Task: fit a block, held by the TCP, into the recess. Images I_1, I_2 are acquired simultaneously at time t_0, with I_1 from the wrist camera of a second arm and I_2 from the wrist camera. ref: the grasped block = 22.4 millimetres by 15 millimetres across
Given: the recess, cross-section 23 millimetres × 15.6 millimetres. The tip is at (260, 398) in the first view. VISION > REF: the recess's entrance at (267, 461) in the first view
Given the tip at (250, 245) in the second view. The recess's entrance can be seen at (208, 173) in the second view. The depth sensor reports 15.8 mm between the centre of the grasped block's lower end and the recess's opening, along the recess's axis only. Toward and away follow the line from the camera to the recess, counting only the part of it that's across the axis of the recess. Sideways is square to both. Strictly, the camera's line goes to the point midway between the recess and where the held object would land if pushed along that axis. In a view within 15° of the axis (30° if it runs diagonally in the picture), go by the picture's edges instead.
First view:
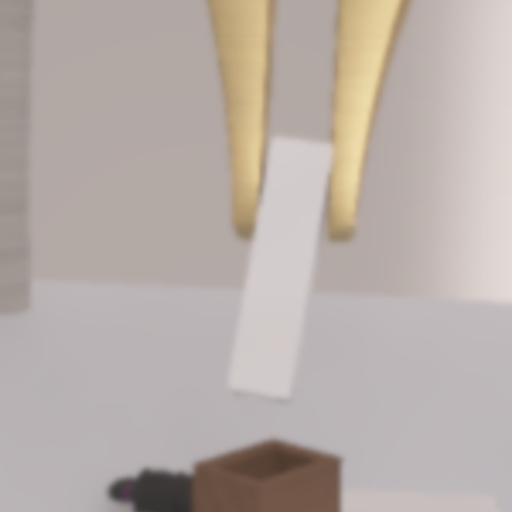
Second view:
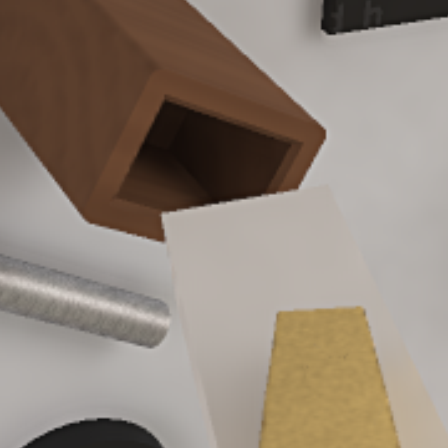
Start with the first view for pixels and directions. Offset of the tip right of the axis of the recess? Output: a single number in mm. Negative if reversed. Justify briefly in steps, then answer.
Tip at (260, 398), recess at (267, 461)
Gap along the axis ≈ 15.8 mm
Pushed straight in, it lands at (260, 458)
Its miss has a component of 7.8 px left
Scale that way ≈ 3.99 px/mm
Offset = 7.8 / 3.99 = 2.0 mm
So: -2.0
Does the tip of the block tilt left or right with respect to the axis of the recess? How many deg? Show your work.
Tip at (260, 398)
50 mm back along its center line: (295, 202)
If it were straight, that would be at (263, 196)
The difference has a component of 33.1 px right
At about 4.08 px/mm, that's 33.1 / 4.08 = 8.1 mm
Its back end leans asin(8.1 / 50) = 9° that way, so its tip points left
So: 9° left
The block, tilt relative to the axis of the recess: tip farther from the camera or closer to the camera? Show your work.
If it were straight, the block would be seen about 75° from end-on
It's seen about 91° from end-on
Its back end leans 91 - 75 = 16° farther from the camera, so its tip points closer to the camera
So: closer
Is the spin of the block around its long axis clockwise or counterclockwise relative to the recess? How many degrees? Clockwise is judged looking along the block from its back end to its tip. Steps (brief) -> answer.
Across its tip, its midline runs from (234, 393) to (286, 402)
Matched to the recess, that would run from (241, 394) to (281, 401)
So it's rolled about 36° counterclockwise
So: 36° counterclockwise
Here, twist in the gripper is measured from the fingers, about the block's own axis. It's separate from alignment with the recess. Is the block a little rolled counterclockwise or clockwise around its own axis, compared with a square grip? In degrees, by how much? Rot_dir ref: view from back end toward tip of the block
1° counterclockwise
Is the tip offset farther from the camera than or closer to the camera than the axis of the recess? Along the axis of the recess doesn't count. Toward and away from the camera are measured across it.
farther
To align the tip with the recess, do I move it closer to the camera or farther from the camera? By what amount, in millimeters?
1.7 mm closer
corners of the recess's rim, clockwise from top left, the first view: (213, 464), (274, 444), (321, 457), (260, 479)
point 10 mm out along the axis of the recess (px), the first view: (268, 422)
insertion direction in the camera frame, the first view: [0.00, 0.98, 0.21]
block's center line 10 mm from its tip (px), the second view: (263, 281)
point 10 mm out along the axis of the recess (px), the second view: (240, 207)
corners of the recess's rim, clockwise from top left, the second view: (167, 102), (295, 147), (246, 237), (117, 201)
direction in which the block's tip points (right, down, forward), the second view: [-0.23, -0.53, 0.82]
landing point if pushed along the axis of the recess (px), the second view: (200, 189)
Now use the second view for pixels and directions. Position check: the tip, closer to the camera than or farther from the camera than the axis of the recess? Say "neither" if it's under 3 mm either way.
neither
